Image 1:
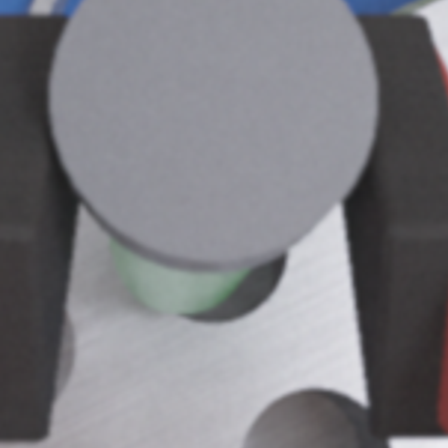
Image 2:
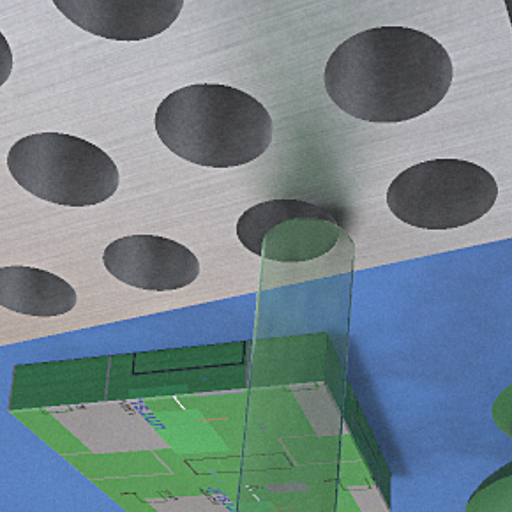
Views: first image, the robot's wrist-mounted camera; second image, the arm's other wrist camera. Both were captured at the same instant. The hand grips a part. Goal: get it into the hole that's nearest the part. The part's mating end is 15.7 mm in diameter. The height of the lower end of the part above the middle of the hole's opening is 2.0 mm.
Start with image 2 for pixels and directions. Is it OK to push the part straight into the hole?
No. Tilt the part's tail end 2 deg right, pivoting on its tip. Move the part 0.38 cm left. Then slide it straight in.
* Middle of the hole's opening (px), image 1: [214, 245]
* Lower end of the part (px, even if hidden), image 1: [181, 243]
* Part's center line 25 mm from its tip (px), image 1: [187, 216]
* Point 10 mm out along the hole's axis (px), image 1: [215, 235]
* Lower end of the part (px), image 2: [309, 243]
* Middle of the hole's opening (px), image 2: [287, 232]
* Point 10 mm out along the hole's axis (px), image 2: [284, 283]
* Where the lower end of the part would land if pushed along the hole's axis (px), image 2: [309, 233]
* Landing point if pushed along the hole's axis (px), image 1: [181, 245]
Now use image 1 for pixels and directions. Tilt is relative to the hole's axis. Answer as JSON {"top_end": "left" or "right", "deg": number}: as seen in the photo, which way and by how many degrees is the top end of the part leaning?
{"top_end": "right", "deg": 2}
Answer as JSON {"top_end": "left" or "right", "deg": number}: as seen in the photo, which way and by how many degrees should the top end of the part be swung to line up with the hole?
{"top_end": "left", "deg": 2}
